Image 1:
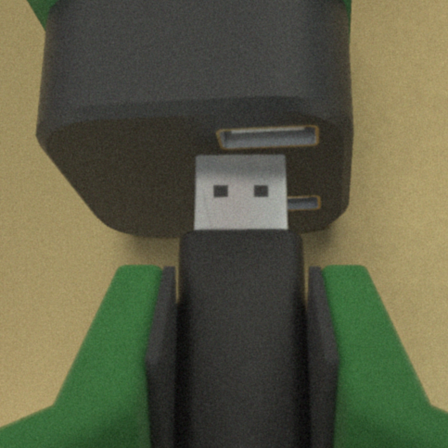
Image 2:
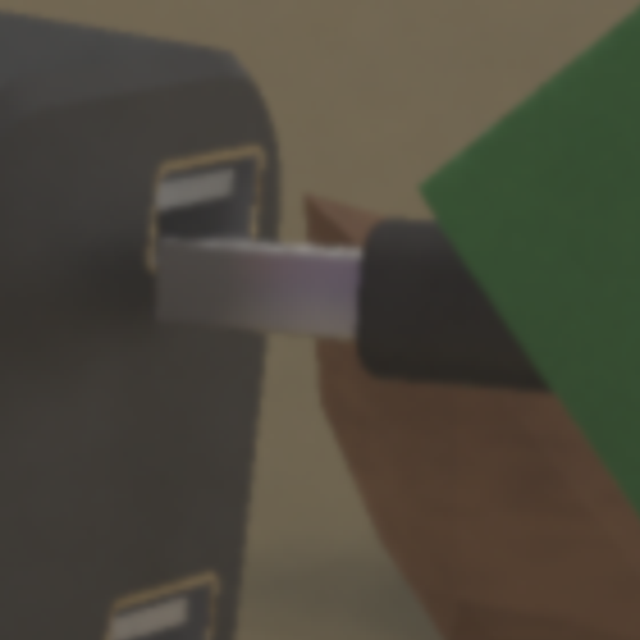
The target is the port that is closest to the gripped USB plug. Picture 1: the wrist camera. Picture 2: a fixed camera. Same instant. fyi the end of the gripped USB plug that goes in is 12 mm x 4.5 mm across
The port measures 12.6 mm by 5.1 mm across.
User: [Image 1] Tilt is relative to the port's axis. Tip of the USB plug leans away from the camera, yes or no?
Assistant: Yes

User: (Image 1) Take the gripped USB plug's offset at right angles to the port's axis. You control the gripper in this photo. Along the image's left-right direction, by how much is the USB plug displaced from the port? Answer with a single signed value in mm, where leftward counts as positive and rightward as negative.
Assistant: +3.7 mm

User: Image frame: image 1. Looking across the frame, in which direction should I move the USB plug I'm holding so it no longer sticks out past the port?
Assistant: To the right.

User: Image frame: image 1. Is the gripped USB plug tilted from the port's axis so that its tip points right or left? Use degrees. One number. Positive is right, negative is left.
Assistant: -0.5

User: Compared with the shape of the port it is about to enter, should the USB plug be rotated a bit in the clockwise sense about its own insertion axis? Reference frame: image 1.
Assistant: No

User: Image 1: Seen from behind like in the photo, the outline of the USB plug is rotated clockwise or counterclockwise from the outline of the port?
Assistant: clockwise

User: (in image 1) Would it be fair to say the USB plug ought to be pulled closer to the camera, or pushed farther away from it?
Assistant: pulled
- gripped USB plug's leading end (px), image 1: (240, 162)
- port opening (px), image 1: (268, 137)
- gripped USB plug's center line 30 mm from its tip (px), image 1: (242, 377)
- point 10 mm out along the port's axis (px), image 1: (268, 207)
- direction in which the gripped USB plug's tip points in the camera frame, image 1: [-0.01, -0.91, 0.42]
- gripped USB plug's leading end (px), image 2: (200, 281)
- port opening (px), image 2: (205, 208)
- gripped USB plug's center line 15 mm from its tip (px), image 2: (465, 302)
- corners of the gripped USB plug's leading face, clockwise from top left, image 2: (156, 237), (247, 240), (243, 324), (151, 324)
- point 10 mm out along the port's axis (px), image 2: (377, 240)
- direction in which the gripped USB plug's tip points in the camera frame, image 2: [-0.86, -0.02, 0.51]
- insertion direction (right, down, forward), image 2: [-0.85, -0.12, 0.52]
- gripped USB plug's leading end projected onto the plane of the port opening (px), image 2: (166, 275)
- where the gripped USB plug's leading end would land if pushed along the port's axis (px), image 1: (240, 149)
